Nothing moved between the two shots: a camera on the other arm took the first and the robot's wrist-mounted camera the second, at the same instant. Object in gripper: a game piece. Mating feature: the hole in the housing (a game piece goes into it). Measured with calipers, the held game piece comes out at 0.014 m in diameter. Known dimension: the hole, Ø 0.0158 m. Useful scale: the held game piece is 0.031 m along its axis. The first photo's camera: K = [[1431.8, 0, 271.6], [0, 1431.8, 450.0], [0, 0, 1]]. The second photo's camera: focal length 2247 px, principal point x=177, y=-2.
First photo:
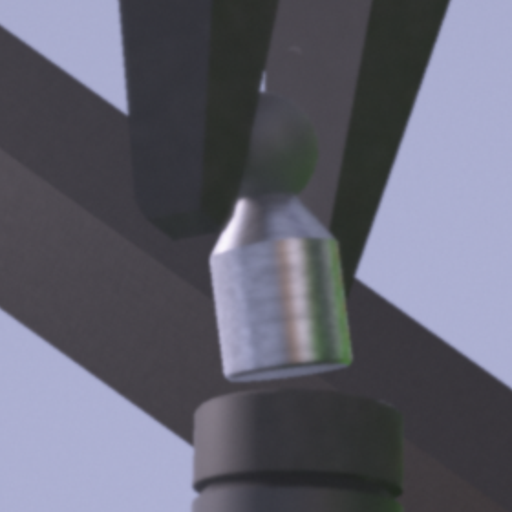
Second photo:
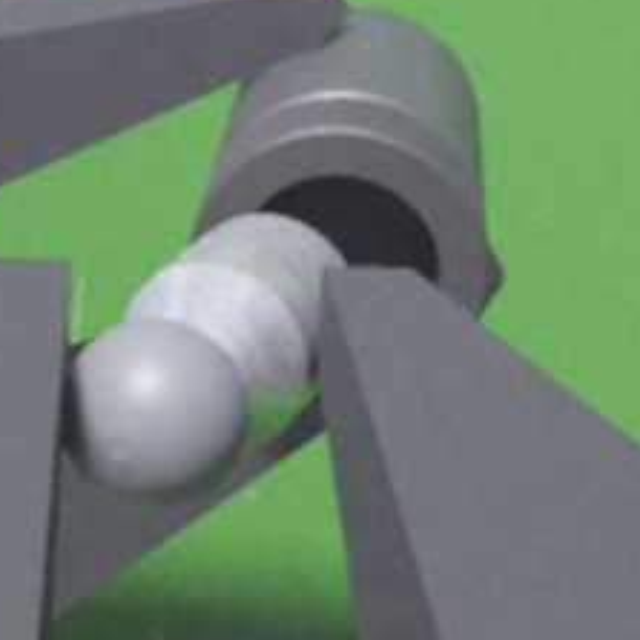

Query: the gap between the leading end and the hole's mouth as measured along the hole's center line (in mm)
3.4 mm
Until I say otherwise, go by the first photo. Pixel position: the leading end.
x=289, y=372
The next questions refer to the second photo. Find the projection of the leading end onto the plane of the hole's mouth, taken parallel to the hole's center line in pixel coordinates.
x=274, y=285
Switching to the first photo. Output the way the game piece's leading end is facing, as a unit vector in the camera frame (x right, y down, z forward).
[0.13, 0.99, -0.02]
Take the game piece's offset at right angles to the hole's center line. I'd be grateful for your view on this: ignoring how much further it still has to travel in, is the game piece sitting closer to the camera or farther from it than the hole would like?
closer
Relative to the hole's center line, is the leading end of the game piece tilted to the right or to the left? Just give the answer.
Right
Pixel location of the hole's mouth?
x=299, y=414
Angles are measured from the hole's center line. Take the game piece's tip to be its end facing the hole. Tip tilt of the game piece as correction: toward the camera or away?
As correction, the tip should be tilted 11.5° toward the camera.
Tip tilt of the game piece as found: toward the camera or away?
As found, the tip is tilted 11.5° away from the camera.
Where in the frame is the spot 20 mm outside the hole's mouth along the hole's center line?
x=302, y=244
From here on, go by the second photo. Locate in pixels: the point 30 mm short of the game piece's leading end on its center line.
x=122, y=444
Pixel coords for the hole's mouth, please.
x=337, y=272
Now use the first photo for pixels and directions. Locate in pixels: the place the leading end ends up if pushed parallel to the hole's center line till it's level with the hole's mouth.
x=288, y=403
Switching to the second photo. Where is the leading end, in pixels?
x=271, y=301
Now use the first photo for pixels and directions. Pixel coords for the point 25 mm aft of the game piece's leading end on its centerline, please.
x=260, y=145
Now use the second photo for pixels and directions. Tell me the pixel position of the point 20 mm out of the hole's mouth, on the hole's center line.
x=324, y=373
